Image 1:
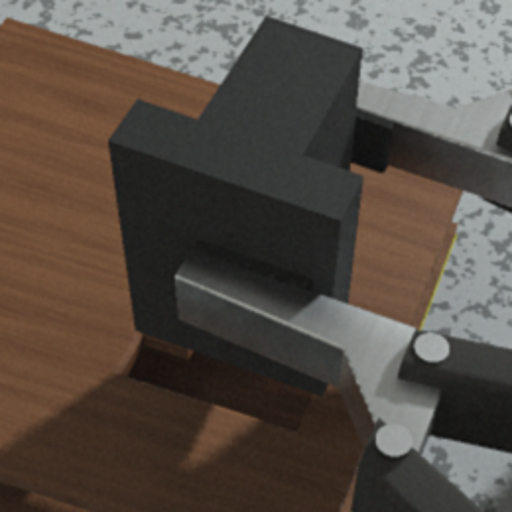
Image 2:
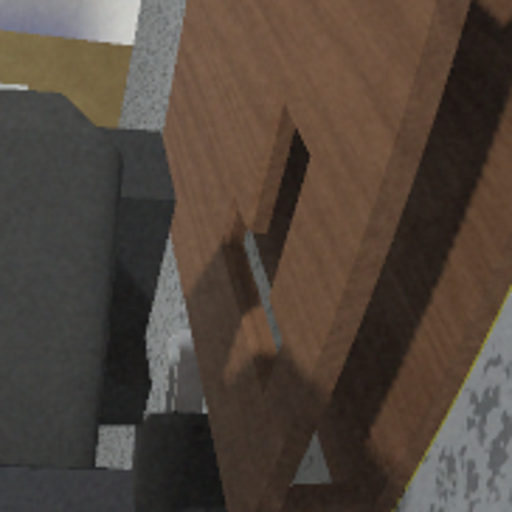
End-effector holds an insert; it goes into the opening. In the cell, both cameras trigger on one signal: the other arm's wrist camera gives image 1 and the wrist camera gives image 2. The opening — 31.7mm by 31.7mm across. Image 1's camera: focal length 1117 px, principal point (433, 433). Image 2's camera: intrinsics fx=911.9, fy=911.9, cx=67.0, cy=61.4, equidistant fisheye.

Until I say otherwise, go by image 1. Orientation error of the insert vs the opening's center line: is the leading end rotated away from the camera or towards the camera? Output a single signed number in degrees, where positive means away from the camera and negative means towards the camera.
0
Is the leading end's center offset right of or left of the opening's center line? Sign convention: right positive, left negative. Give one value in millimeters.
4.1
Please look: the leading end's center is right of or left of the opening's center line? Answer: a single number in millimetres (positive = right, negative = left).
4.1
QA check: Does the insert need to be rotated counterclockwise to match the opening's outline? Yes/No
Yes
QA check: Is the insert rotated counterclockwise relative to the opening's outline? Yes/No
No
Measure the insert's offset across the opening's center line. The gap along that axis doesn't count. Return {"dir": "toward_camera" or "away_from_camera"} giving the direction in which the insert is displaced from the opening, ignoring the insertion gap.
{"dir": "toward_camera"}
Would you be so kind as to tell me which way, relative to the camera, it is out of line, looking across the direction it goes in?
Toward the camera
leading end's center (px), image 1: (267, 291)
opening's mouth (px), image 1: (242, 330)
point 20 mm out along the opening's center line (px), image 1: (242, 256)
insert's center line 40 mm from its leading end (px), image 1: (271, 103)
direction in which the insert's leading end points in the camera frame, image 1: [-0.14, 0.52, 0.84]
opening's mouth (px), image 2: (265, 224)
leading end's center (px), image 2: (148, 259)
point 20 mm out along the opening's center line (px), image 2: (124, 218)
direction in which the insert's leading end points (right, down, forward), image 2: [0.99, 0.08, 0.08]
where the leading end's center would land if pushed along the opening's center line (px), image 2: (269, 263)
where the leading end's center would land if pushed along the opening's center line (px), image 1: (266, 350)
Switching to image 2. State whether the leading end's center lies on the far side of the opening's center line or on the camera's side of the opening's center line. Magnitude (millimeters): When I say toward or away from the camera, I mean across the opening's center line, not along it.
camera's side, 2.6 mm
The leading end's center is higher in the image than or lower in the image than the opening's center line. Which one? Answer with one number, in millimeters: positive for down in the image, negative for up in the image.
5.4
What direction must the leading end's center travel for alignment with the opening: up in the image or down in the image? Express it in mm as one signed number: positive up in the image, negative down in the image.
5.4
